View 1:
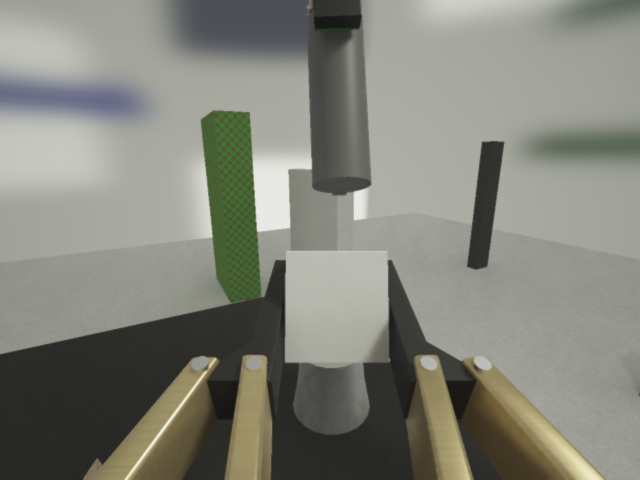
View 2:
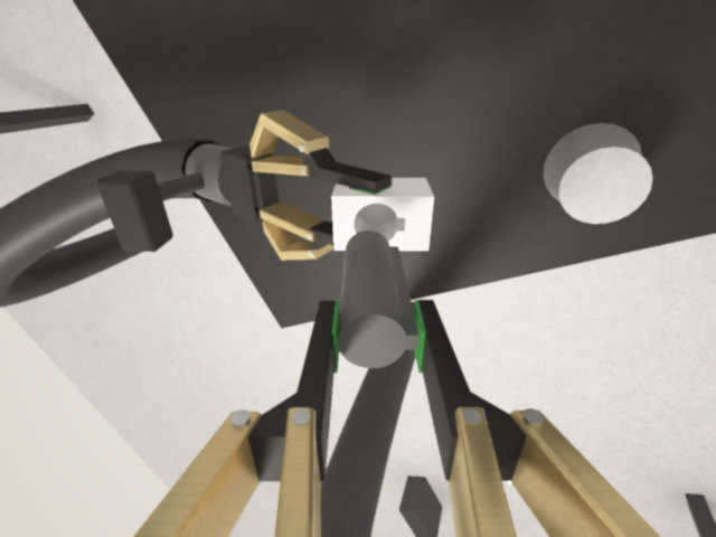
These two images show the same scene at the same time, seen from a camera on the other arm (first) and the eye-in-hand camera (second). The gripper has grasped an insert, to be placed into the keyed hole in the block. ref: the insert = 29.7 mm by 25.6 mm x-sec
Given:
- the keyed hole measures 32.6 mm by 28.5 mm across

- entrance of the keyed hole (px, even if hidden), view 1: (333, 253)
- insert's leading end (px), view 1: (341, 185)
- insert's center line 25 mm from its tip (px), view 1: (339, 130)
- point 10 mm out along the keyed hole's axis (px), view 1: (333, 230)
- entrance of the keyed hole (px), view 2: (376, 224)
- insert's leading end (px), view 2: (367, 251)
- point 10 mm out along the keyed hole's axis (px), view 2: (376, 231)
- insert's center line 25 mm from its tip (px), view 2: (368, 273)
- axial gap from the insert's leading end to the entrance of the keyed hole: 29.1 mm
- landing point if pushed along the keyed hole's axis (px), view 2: (368, 229)
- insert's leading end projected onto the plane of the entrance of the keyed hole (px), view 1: (342, 252)
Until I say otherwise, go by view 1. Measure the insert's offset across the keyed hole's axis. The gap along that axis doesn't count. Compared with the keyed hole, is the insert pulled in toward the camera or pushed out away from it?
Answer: Pulled in
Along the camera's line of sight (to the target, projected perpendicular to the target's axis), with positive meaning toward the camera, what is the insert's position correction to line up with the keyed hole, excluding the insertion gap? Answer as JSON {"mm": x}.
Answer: {"mm": -4.5}
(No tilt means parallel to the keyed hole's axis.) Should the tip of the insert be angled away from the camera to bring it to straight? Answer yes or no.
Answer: yes
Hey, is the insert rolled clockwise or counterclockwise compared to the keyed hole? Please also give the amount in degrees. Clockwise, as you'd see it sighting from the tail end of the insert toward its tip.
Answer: 0 deg
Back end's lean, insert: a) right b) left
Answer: b
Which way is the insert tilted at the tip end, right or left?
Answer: Right
